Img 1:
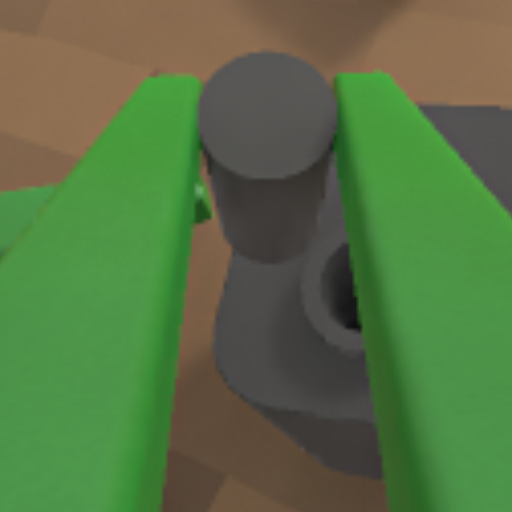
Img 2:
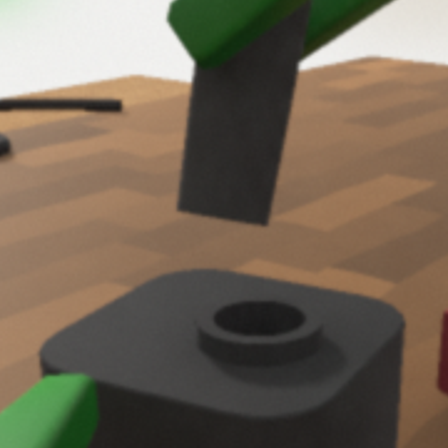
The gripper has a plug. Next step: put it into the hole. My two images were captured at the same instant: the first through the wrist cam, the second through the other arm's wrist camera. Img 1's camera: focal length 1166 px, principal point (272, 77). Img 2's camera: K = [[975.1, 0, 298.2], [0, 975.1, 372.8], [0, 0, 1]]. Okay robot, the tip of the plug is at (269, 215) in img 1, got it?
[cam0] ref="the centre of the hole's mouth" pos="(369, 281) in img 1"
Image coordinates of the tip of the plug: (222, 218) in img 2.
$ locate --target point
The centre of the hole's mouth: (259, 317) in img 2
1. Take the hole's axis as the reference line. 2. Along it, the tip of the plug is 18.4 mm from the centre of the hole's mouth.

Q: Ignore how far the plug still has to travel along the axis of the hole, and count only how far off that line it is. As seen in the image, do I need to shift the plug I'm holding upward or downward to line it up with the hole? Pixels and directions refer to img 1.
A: downward
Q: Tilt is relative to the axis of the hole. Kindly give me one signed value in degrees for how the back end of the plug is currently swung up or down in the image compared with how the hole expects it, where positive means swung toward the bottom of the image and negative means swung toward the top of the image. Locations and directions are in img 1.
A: +5°
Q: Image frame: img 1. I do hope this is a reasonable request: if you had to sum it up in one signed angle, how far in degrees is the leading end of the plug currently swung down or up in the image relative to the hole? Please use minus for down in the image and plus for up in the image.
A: +5°
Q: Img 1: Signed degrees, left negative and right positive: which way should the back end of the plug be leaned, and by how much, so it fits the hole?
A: -18°
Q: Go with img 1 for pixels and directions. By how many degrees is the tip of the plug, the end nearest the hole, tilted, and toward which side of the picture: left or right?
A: 18° to the left
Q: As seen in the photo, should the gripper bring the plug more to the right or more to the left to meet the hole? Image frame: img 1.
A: It should bring it more to the right.
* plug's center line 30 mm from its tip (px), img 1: (267, 119)
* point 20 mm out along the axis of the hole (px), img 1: (329, 224)
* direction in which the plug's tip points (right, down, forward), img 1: [0.01, 0.45, 0.89]
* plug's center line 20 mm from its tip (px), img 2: (245, 75)
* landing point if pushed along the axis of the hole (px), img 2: (224, 336)
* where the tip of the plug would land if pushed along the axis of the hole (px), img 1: (311, 267)
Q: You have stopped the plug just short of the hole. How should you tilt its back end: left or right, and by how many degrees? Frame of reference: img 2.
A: Left, 10°
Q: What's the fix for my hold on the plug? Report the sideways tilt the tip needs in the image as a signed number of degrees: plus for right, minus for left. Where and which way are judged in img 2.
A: 10°
